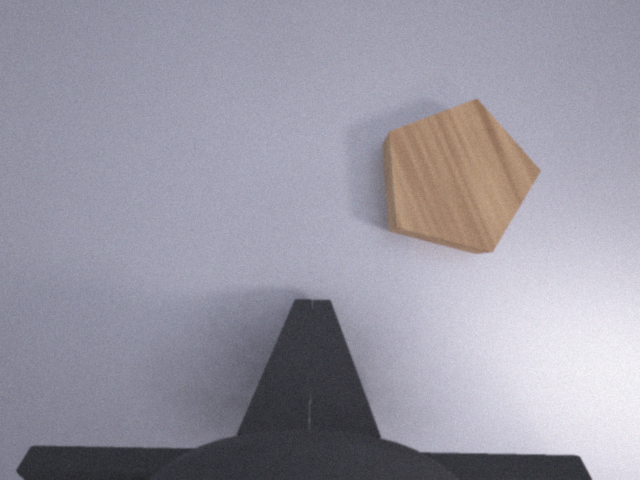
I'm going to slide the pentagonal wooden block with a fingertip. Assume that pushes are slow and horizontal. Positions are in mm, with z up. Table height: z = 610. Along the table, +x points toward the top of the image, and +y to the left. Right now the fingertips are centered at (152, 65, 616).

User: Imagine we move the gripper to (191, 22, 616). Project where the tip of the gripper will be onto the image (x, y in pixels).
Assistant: (423, 204)

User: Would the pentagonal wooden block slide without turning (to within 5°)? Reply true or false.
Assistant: true
